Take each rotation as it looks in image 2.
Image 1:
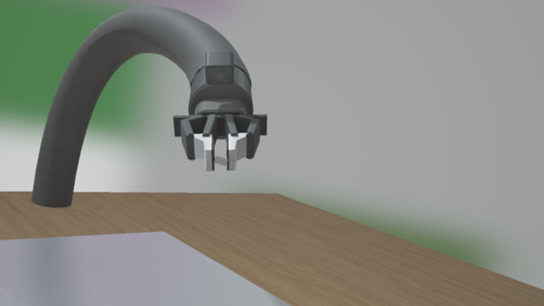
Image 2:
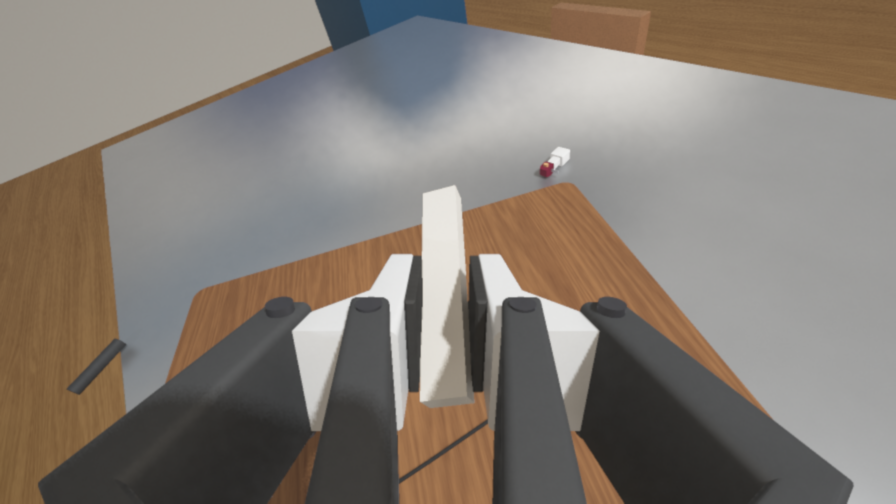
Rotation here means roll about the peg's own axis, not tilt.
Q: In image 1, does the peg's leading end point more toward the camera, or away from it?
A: Toward
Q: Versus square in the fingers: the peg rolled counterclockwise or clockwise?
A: Counterclockwise
